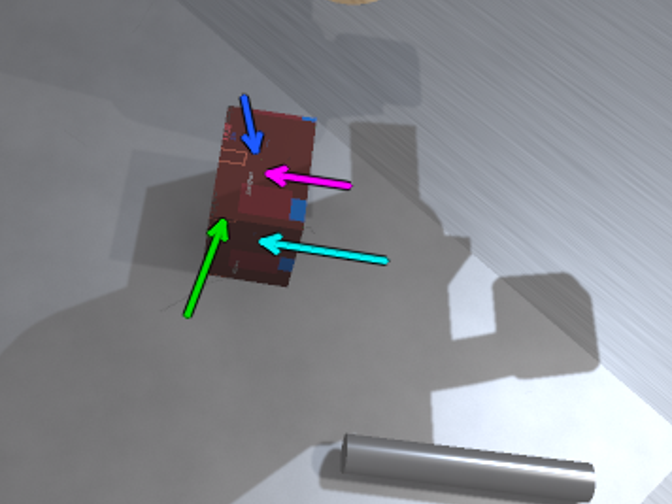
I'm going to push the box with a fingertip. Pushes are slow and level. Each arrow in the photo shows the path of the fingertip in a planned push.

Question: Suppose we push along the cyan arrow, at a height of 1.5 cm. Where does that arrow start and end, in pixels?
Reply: From (385, 260) to (263, 241)

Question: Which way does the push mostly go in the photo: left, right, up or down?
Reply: left

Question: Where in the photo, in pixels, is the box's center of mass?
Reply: (258, 197)

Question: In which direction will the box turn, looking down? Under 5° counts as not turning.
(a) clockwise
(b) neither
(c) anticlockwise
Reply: a
